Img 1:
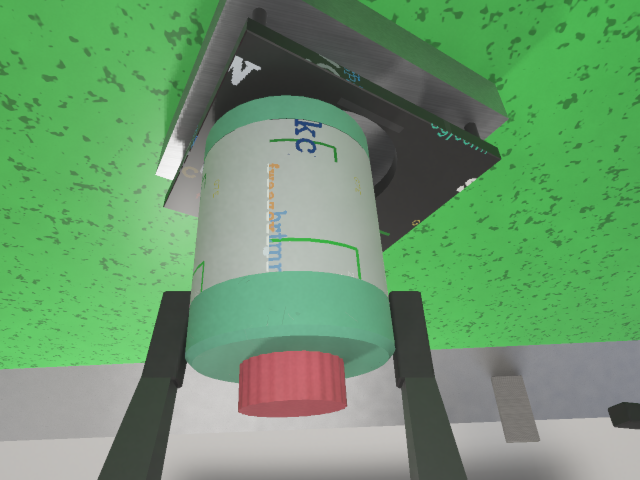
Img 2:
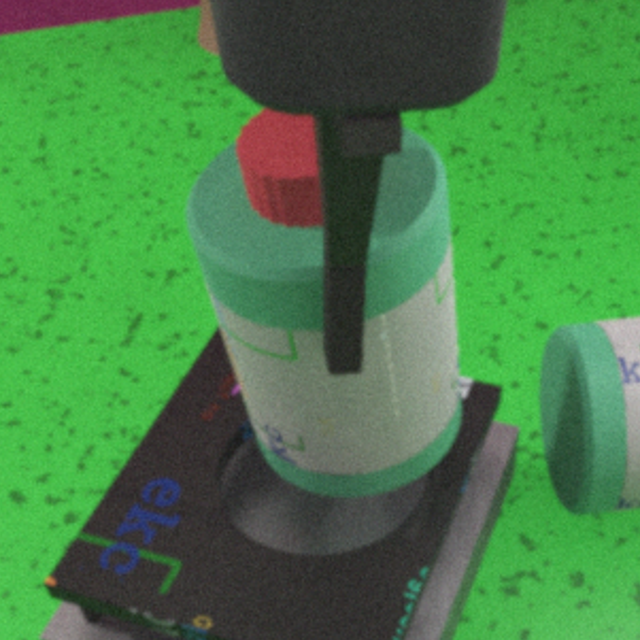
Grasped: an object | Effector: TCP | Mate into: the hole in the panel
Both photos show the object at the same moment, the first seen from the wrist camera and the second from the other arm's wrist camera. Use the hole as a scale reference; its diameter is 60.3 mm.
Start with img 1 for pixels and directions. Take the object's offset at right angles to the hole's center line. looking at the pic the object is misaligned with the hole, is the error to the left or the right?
to the left

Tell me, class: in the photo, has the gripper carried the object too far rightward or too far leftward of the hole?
It has carried it too far leftward.

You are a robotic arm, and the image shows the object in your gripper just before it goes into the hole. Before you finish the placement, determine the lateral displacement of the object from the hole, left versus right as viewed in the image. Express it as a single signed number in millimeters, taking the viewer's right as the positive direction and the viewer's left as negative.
-13.2 mm

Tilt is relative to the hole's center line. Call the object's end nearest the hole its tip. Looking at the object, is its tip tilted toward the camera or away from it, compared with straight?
toward

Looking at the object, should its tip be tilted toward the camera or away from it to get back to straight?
away

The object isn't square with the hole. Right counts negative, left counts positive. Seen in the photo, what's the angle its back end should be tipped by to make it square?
1.7°

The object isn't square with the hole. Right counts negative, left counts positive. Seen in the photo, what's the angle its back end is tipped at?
-1.7°

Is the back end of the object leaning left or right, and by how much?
Right, 1.7°

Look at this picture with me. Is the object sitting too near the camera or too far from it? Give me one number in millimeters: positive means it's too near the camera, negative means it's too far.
+13.0 mm

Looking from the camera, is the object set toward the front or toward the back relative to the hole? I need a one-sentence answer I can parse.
It is set toward the front.
